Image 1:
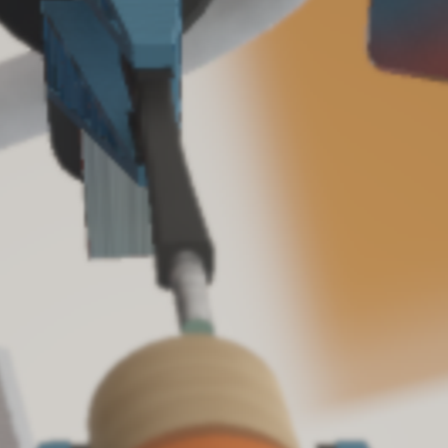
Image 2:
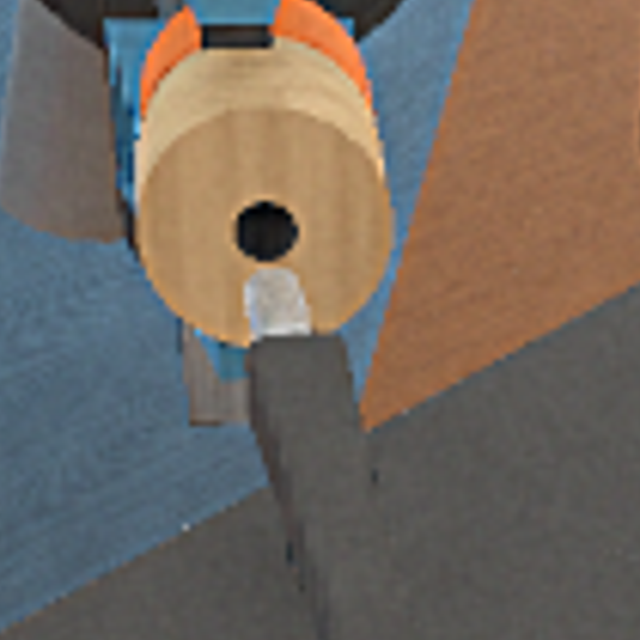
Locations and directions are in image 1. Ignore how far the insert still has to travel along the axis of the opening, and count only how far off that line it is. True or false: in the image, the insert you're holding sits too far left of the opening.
False
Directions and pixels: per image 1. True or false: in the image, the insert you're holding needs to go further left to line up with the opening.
True
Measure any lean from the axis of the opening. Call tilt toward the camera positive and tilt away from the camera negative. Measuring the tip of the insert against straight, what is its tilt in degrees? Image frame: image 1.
-5°
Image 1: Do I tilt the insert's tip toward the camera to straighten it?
Yes.
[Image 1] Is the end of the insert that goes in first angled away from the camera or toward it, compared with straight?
away
